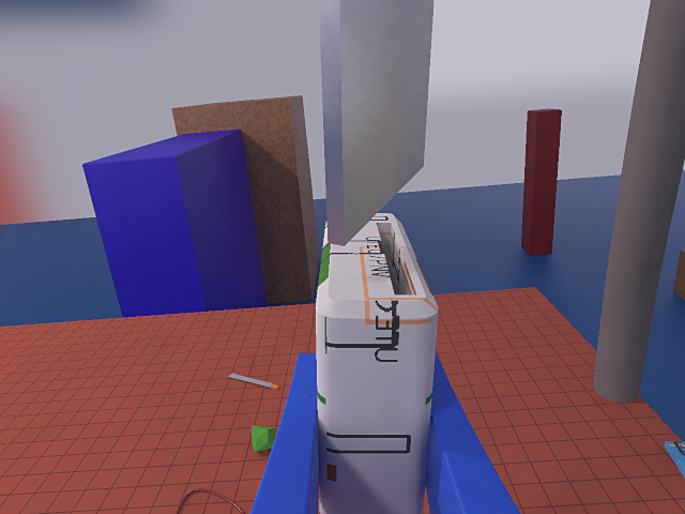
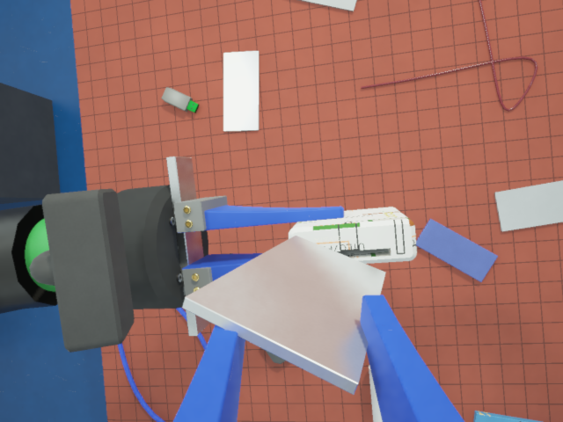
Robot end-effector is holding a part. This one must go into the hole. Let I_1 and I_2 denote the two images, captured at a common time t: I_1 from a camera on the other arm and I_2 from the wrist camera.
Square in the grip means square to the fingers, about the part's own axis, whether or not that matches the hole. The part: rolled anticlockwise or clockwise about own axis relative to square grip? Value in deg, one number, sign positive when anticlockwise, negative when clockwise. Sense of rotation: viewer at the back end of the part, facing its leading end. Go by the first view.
-19
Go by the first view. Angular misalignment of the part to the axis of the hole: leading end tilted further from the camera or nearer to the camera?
further
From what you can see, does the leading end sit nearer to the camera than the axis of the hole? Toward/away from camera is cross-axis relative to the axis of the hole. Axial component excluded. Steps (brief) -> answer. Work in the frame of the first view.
The first view: leading end at [384, 198], hole at [392, 251]
The second view: leading end at [338, 256], hole at [343, 254]
Let g be the gap along the axis, d the offset away from the first view's camera, and s the offset to the right in the first view
s ≈ -2.0 mm
In the first view it looks 10.5 mm out along the axis: 0.95 g + 0.32 d = 10.5
In the second view it looks -2.5 mm across the axis (right is positive): 1.0 d = -2.5
Solving: g = 11.9 mm, d = -2.5 mm
Final answer: yes
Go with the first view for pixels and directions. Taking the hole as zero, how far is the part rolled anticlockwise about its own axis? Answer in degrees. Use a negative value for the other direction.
-25
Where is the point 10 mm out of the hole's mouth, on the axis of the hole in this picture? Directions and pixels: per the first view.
[394, 205]
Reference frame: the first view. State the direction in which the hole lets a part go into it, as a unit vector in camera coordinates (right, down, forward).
[0.00, 0.94, 0.34]
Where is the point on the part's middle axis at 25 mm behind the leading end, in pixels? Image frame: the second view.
[327, 268]
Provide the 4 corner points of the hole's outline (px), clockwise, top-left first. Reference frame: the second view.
[298, 254], [390, 248], [391, 255], [298, 261]
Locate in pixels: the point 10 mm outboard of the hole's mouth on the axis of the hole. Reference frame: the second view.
[343, 259]
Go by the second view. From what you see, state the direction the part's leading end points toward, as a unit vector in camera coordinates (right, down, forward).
[0.31, -0.10, 0.95]
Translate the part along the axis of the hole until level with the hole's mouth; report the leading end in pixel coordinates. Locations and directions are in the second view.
[338, 250]
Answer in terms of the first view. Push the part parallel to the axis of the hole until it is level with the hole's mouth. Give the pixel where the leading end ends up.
[382, 255]
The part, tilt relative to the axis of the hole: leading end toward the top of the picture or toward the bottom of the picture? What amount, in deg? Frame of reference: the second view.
0 degrees
